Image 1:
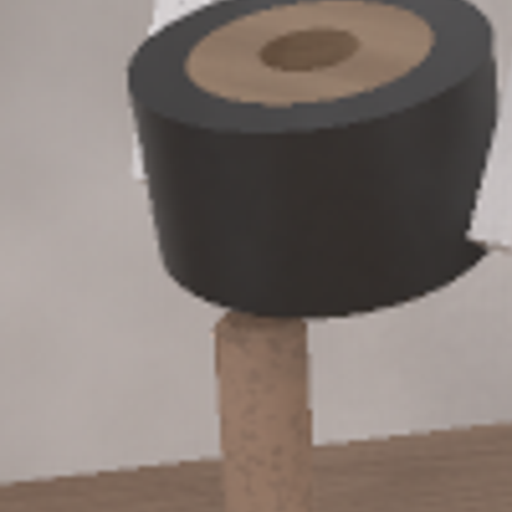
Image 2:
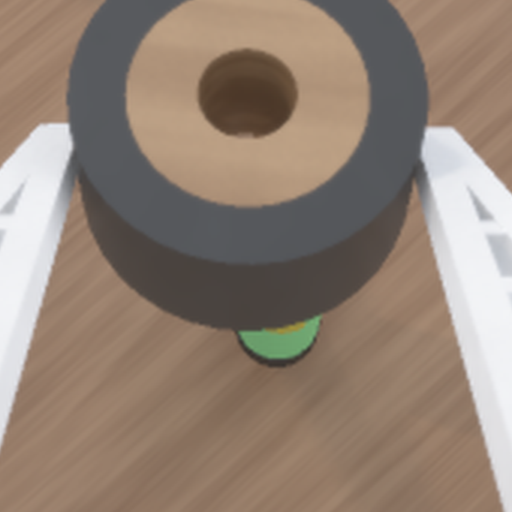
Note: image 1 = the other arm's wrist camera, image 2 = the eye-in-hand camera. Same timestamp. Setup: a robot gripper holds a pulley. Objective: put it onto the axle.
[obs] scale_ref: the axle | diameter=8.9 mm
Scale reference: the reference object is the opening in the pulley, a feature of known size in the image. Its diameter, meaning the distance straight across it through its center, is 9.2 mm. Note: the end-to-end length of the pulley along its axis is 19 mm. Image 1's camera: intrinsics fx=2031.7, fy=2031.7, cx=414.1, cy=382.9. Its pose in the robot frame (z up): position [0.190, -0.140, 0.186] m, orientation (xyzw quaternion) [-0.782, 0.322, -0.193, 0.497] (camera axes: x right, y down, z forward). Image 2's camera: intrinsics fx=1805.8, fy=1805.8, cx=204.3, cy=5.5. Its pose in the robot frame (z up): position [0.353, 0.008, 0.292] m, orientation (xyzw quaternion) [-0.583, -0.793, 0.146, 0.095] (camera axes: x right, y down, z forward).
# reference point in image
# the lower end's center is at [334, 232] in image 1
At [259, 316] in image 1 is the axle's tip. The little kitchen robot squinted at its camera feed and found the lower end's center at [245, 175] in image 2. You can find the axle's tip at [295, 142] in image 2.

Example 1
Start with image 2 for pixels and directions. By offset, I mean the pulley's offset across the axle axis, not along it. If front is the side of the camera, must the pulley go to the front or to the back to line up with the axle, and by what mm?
To the back, 6 mm.

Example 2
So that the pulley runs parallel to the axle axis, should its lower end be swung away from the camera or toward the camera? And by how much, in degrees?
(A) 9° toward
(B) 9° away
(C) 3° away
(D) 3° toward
B

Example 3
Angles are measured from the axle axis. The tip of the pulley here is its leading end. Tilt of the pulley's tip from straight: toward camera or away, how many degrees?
Toward, 9°

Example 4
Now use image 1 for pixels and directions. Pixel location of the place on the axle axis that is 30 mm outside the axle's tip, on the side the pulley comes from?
[242, 6]

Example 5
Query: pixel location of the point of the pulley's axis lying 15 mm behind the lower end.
[314, 87]

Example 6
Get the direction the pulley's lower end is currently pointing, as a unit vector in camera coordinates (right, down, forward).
[0.10, 0.83, 0.54]

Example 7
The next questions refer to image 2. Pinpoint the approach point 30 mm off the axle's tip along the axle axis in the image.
[304, 50]

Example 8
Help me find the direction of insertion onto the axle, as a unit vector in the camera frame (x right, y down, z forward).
[0.02, 0.34, 0.94]

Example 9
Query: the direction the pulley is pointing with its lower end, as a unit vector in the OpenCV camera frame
[0.01, 0.48, 0.88]

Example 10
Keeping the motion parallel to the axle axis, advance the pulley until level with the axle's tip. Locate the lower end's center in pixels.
[245, 194]

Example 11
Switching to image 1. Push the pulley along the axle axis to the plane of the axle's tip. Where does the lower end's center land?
[337, 305]

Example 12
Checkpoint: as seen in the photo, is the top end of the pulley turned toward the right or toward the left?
left

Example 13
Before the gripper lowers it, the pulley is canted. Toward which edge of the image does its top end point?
Left
